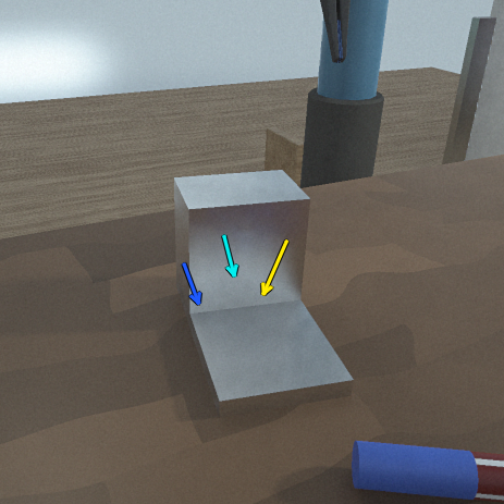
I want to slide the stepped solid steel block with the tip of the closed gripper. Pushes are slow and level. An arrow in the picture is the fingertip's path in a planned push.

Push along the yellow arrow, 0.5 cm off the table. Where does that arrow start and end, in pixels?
From (286, 241) to (263, 293)

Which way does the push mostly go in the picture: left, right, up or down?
down

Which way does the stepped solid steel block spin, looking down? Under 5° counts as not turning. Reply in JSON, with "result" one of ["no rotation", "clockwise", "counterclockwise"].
{"result": "clockwise"}
